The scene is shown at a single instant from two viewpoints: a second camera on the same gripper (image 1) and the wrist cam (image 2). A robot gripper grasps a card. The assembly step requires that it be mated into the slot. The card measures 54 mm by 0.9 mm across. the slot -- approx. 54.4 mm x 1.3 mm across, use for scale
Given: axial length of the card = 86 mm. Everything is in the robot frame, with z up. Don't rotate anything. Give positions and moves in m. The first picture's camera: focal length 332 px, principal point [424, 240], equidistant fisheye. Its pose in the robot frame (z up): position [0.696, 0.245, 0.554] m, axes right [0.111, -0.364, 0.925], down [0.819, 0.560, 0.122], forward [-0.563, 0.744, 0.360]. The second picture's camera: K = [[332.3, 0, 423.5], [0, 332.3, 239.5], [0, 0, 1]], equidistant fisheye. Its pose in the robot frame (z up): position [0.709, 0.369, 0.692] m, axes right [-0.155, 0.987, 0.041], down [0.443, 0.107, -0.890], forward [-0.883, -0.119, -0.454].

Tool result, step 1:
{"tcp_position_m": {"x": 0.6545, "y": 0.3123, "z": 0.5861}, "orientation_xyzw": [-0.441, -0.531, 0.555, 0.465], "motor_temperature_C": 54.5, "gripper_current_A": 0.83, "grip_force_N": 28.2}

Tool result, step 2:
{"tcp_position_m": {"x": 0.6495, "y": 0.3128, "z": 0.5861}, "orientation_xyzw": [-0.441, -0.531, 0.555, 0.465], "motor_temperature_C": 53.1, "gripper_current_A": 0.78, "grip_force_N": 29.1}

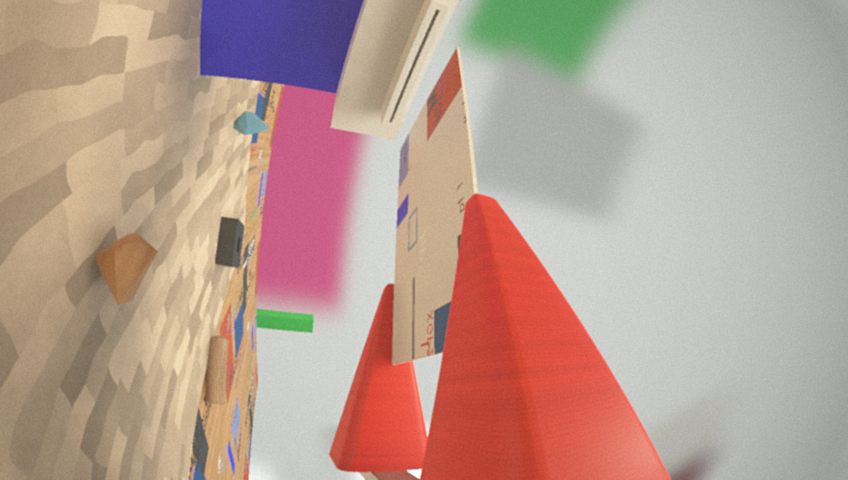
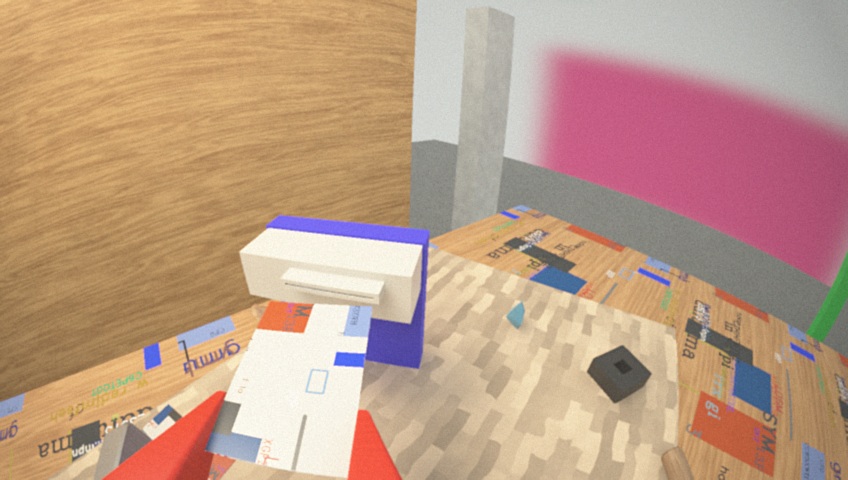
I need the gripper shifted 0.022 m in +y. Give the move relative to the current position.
{"x": 0.0000, "y": 0.0220, "z": 0.0000}
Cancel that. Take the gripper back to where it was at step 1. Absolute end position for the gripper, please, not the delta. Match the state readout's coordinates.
{"x": 0.6545, "y": 0.3123, "z": 0.5861}
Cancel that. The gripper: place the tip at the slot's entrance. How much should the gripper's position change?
{"x": -0.0182, "y": -0.0039, "z": -0.0052}
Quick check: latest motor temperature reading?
53.1 C
